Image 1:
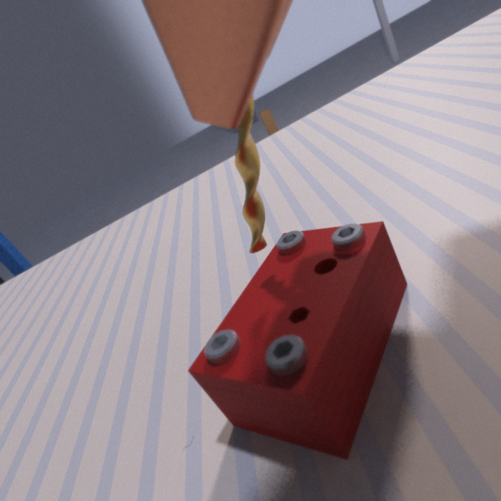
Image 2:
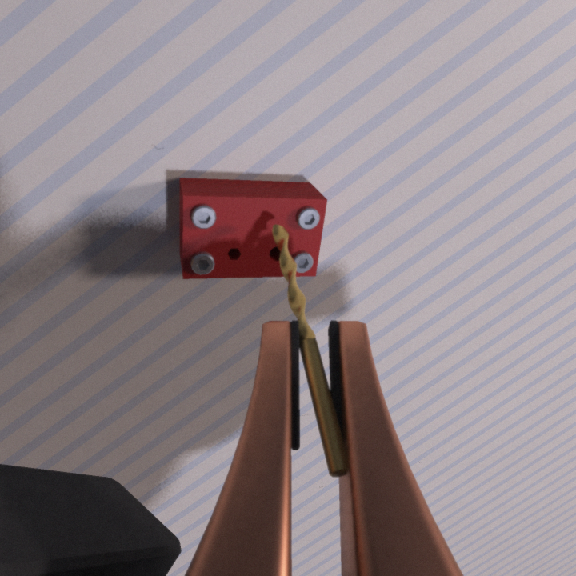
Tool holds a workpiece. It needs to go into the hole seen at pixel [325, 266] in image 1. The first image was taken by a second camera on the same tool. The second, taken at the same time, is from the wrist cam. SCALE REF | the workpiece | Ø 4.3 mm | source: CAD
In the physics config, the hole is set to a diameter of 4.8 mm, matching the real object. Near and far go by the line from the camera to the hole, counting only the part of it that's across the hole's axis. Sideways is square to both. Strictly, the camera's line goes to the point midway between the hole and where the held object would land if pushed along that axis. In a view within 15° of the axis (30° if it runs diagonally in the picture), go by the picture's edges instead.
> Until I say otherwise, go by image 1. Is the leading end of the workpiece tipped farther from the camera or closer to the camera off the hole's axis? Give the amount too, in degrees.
16 deg farther
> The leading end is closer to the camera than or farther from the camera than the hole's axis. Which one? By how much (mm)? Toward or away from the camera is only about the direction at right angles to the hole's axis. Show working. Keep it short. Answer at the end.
Image 1: leading end at (258, 248), hole at (325, 266)
Image 2: leading end at (279, 227), hole at (277, 253)
Let g be the gap along the axis, d the offset away from image 1's camera, and s the offset to the right in image 1
s ≈ -10.1 mm
In image 1 it looks 9.1 mm out along the axis: 0.83 g + 0.55 d + 0.04 s = 9.1
In image 2 it looks 3.9 mm across the axis (right is positive): 0.99 d + 0.17 s = 3.9
Solving: g = 7.7 mm, d = 5.7 mm
=> 5.7 mm farther
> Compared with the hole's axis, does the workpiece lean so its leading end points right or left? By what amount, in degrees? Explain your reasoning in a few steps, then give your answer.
Leading end at (258, 248)
20 mm back along its center line: (247, 160)
If it were straight, that would be at (208, 162)
The difference has a component of 35.8 px right
At about 5.75 px/mm, that's 35.8 / 5.75 = 6.2 mm
Its rear end leans asin(6.2 / 20) = 18° that way, so its leading end points left
=> 18 deg left
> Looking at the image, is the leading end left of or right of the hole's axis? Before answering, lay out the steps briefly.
Leading end at (258, 248), hole at (325, 266)
Gap along the axis ≈ 7.7 mm
Pushed straight in, it lands at (274, 276)
Its miss has a component of 49.7 px left
Scale that way ≈ 4.94 px/mm
Offset = 49.7 / 4.94 = 10.1 mm
=> left
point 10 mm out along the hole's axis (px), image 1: (305, 225)
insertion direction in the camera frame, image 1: [0.46, 0.77, 0.44]
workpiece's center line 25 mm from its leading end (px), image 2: (297, 302)
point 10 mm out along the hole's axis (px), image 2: (285, 268)
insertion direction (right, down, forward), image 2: [-0.25, -0.48, 0.84]
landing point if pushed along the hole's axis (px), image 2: (272, 218)
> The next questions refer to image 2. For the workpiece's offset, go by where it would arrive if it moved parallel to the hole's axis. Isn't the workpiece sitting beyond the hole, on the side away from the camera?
No
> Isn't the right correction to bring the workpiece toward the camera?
No
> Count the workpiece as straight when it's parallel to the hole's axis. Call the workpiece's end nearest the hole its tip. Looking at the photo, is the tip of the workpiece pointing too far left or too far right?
It's pointing too far right.
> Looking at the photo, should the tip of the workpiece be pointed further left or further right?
It should be pointed further left.
